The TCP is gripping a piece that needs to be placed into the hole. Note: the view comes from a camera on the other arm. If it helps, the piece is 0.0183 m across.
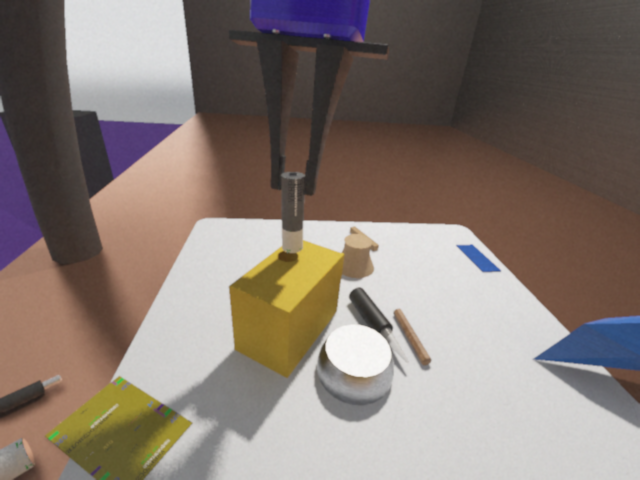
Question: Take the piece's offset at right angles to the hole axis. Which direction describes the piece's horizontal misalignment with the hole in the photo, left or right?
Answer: Right
